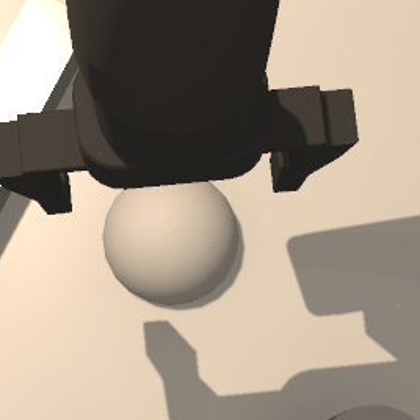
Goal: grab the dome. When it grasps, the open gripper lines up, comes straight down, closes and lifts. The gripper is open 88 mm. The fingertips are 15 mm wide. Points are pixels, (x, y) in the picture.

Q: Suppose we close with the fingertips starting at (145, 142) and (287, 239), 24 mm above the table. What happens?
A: A finger catches its edge, and pushes it aside.
